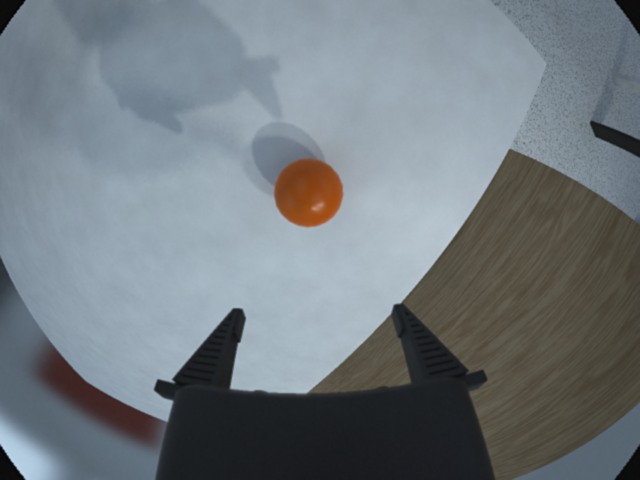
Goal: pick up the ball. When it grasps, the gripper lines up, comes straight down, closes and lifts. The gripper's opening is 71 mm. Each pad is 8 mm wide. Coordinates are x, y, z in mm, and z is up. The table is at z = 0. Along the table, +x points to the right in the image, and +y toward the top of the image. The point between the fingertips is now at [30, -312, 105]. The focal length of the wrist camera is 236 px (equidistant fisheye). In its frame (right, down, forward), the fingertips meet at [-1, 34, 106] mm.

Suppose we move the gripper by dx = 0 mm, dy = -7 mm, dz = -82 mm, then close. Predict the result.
The fingers miss it, and close on air.

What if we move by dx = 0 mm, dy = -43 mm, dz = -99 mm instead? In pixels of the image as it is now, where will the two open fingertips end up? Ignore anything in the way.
[277, 259] and [355, 257]

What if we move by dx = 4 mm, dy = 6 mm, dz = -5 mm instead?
[251, 298] and [399, 293]

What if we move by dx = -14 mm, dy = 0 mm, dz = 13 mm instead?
[210, 332] and [368, 333]

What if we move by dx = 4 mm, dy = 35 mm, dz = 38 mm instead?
[206, 337] and [460, 325]
